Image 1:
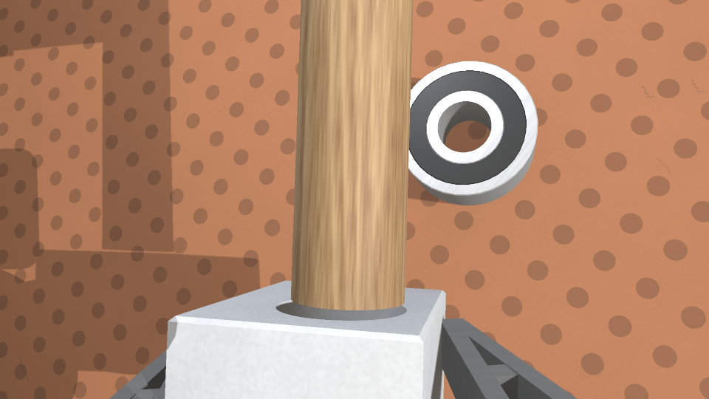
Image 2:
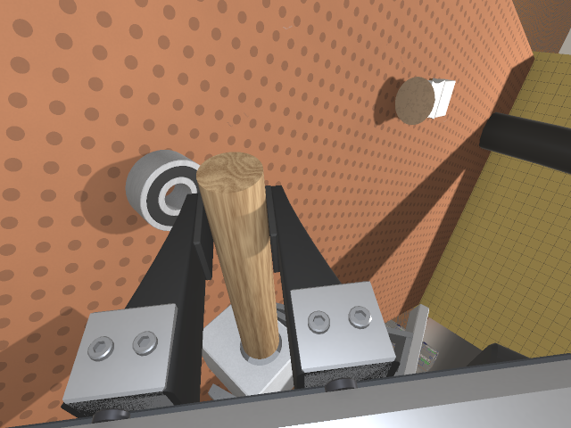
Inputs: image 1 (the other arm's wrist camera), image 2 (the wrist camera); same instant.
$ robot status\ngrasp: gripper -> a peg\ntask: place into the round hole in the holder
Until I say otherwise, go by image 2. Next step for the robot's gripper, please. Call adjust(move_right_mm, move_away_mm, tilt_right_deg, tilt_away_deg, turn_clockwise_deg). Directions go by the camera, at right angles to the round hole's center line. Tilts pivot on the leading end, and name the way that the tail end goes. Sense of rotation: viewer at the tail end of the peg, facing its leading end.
adjust(-0.2, -1.1, 0, 0, 0)
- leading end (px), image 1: (347, 299)
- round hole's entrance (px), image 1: (341, 307)
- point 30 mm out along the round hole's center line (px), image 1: (346, 117)
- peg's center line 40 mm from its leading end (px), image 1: (355, 49)
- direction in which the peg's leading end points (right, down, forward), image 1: [-0.03, 1.00, -0.02]
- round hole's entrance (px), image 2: (260, 343)
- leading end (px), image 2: (260, 340)
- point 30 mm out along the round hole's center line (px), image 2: (254, 312)
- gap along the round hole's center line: 1.1 mm
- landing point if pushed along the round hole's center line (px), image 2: (260, 341)
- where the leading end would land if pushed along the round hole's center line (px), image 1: (347, 306)
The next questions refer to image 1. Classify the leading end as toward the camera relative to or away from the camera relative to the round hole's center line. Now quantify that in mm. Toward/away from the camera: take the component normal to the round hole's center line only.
away, 0.6 mm
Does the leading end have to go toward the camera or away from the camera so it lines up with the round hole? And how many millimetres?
toward, 0.6 mm
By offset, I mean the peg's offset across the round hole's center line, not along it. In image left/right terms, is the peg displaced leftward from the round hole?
No
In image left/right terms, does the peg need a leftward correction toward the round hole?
Yes
